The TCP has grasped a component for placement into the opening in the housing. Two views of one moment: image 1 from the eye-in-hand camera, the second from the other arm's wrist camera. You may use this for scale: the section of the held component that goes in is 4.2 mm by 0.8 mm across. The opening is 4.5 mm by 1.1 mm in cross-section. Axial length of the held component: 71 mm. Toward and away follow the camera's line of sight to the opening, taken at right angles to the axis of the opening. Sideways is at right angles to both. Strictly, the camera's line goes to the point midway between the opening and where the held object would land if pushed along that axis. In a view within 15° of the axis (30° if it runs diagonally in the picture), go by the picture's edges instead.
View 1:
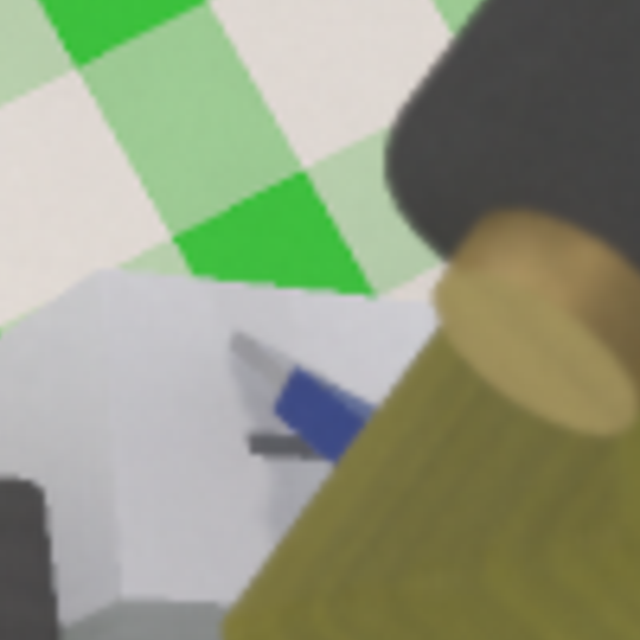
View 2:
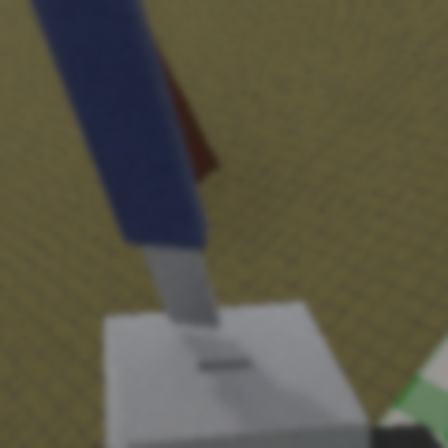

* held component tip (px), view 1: (272, 357)
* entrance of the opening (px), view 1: (292, 446)
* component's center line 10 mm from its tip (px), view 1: (329, 404)
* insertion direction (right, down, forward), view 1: [-0.44, 0.19, 0.88]
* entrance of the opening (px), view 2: (225, 365)
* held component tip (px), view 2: (195, 321)
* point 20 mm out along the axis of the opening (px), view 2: (220, 119)
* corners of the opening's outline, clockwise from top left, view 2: (196, 362), (250, 358), (254, 367), (199, 371)
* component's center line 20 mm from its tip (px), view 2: (149, 184)
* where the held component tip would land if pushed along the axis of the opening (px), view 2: (196, 339)
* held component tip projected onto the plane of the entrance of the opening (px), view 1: (254, 369)
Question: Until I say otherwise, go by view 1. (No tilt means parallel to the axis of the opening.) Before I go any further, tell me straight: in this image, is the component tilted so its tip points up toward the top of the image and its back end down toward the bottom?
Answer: Yes
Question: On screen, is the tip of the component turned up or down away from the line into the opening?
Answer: up
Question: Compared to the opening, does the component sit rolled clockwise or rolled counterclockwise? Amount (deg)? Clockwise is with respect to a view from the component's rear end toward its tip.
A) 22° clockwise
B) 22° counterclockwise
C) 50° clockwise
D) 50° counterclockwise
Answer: A
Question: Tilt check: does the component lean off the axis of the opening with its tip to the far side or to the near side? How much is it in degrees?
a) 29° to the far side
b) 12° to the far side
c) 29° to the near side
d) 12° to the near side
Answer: a
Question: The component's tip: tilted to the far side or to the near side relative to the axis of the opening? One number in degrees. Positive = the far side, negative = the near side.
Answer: +29
